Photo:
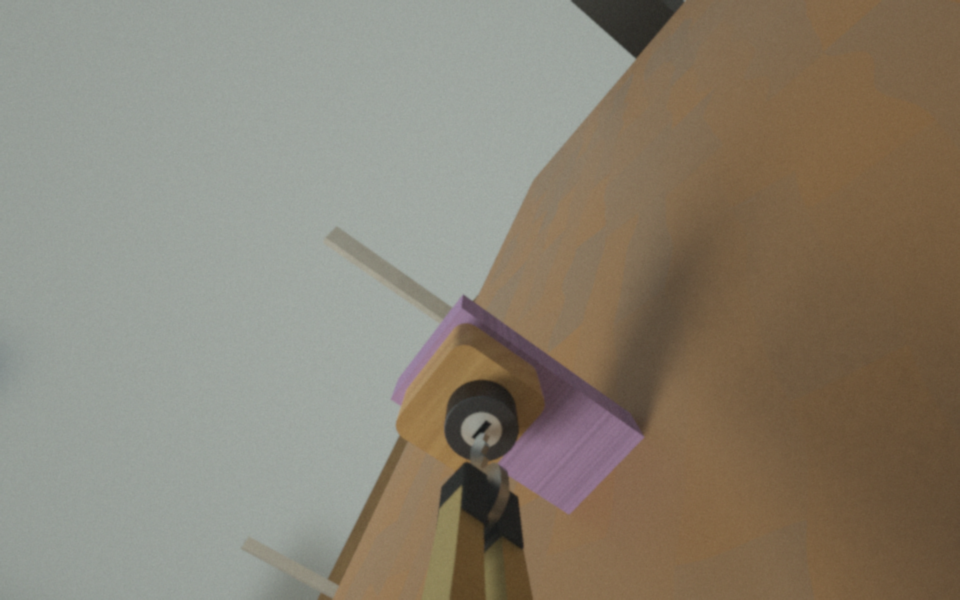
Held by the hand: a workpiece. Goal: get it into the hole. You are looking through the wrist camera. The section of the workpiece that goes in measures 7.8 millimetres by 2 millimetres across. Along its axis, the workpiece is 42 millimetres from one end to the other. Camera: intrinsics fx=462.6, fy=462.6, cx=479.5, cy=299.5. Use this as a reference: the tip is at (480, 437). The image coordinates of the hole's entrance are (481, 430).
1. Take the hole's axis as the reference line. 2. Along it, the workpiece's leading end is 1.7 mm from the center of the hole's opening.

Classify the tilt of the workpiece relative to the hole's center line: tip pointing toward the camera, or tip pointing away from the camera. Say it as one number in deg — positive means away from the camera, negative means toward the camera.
0
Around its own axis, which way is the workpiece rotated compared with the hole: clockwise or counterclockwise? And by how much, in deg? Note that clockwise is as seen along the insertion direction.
Clockwise, 2 degrees
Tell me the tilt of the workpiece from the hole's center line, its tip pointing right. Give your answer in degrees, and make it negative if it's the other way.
0
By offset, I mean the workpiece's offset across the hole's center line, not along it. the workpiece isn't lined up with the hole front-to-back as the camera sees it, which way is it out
back, away from the camera
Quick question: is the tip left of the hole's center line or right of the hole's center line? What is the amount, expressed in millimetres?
0 mm
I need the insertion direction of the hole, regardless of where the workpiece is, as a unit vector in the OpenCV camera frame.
[0.00, -0.29, 0.96]
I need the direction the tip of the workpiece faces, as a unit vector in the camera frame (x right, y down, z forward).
[0.00, -0.29, 0.96]
